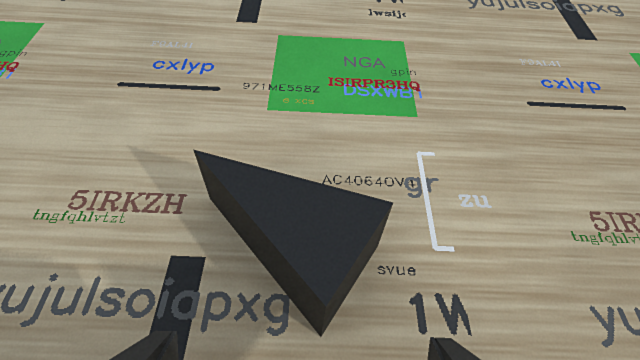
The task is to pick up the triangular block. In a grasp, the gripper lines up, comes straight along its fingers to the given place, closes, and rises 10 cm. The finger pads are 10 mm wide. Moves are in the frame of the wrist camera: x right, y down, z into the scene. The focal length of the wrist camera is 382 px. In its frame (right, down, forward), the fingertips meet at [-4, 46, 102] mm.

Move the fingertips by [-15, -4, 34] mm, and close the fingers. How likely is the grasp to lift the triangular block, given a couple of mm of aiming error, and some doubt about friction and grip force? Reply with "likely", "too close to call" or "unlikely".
too close to call

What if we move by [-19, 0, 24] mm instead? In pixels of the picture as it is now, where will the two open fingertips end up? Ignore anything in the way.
[148, 314] and [351, 320]

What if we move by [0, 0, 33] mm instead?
[212, 305] and [401, 310]
